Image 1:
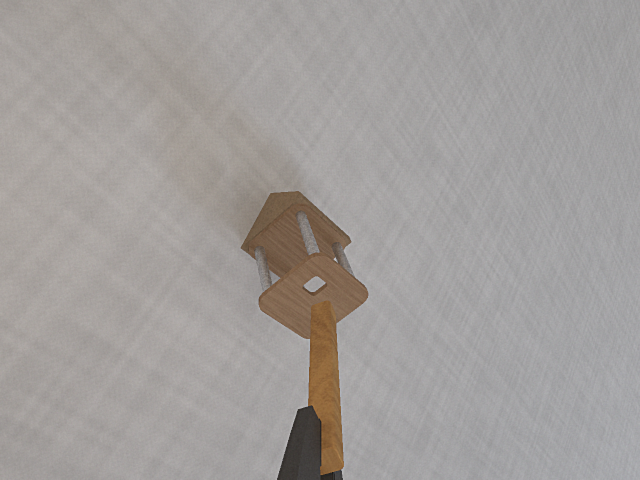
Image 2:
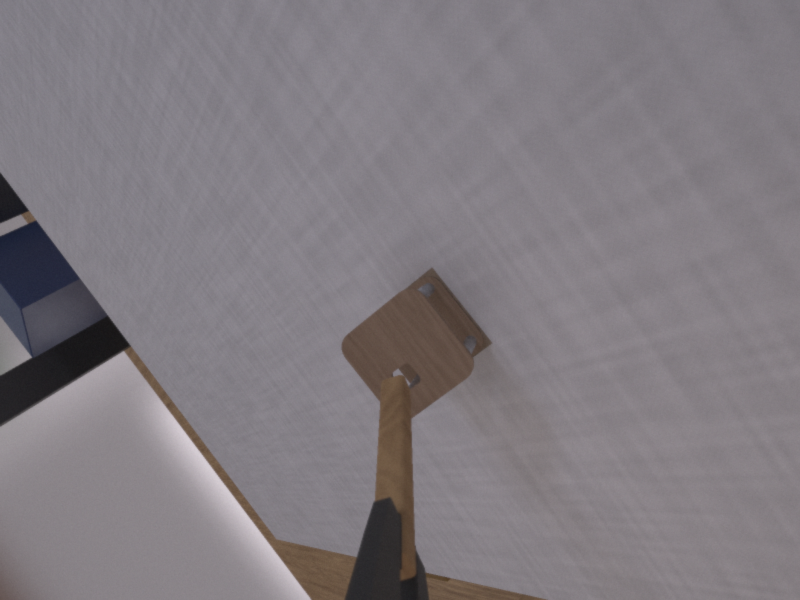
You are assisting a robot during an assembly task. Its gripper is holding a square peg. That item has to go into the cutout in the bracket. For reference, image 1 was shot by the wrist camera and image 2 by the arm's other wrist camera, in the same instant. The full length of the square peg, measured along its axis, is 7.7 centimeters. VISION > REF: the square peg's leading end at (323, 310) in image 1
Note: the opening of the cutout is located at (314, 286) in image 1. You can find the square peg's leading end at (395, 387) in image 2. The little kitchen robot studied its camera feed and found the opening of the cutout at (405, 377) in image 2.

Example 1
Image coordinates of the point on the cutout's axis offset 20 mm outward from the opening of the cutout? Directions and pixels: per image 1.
(325, 319)
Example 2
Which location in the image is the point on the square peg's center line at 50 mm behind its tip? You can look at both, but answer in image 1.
(324, 393)
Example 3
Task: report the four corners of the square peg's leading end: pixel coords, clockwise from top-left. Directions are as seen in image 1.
(309, 305), (329, 299), (336, 316), (317, 322)
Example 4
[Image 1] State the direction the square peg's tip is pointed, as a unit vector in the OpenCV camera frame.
[0.00, -0.39, 0.92]
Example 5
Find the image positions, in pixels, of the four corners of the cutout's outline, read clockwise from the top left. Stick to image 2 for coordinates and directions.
(389, 375), (407, 361), (422, 380), (404, 394)
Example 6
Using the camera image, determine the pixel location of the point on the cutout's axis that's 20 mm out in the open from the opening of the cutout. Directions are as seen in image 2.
(393, 394)
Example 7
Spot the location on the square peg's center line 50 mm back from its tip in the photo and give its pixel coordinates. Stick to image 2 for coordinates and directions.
(394, 486)
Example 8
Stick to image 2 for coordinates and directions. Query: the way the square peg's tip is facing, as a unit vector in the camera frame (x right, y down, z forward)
[0.00, -0.39, 0.92]
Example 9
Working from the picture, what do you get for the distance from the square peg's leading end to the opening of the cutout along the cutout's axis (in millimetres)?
14.3 mm
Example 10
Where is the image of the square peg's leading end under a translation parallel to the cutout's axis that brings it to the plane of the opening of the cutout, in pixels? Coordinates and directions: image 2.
(404, 375)
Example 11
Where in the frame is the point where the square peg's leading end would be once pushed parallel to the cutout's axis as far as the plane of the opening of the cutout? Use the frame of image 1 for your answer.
(315, 287)
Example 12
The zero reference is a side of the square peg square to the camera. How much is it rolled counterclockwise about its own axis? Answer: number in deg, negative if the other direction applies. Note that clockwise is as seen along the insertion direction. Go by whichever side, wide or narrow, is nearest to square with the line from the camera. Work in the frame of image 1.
20
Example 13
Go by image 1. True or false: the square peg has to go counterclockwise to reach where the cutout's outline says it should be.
True.
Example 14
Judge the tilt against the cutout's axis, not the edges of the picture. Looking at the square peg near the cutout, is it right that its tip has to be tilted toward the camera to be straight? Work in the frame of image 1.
Yes
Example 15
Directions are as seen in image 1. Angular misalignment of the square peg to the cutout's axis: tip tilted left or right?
right
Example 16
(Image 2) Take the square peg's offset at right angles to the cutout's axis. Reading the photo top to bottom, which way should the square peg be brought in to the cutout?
Toward the bottom
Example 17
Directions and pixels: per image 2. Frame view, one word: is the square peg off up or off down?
up
